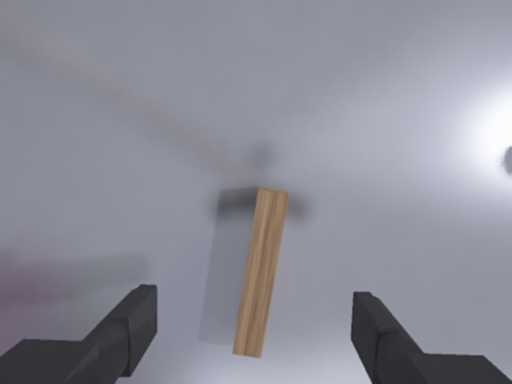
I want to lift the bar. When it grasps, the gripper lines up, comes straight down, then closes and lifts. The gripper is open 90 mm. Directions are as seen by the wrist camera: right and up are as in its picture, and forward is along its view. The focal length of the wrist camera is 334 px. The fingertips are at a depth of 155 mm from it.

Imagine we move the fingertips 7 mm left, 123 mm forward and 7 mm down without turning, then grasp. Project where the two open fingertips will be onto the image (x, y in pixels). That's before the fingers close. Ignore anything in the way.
(192, 265) and (300, 269)

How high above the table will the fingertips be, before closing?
12 mm

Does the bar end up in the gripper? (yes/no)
yes
